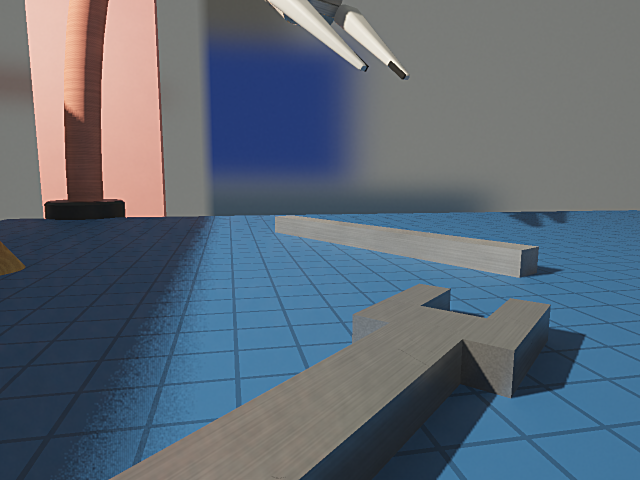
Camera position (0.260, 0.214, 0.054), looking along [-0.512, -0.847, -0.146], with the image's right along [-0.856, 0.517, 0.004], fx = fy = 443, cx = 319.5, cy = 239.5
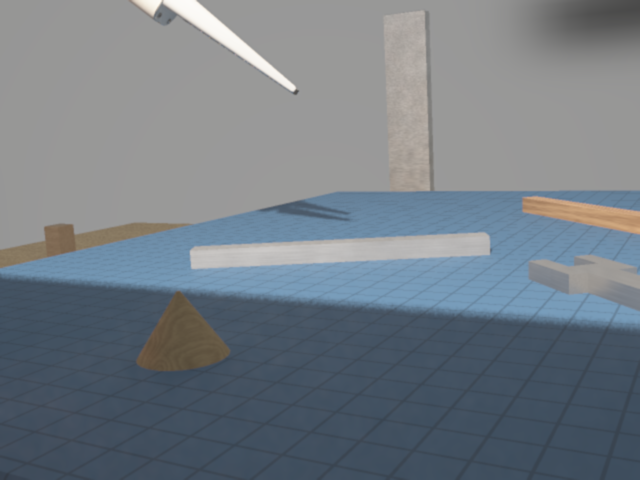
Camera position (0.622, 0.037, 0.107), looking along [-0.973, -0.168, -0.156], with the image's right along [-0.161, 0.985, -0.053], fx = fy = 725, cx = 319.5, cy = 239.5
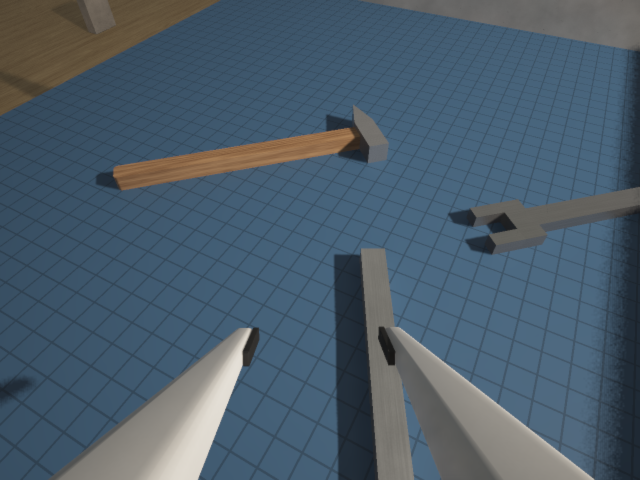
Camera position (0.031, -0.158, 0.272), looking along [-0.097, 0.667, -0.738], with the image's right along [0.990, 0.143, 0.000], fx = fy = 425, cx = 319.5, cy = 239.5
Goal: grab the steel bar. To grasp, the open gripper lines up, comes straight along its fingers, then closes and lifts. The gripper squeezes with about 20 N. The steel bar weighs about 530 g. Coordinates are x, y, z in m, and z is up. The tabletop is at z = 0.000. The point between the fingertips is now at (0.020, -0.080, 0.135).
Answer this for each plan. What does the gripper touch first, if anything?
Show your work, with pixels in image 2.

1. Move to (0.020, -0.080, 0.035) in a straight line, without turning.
Path of the gripper's tip: (296, 91) to (303, 212)
Height above the table: 0.135 m to 0.035 m
Nothing is in the way.
Answer: Nothing
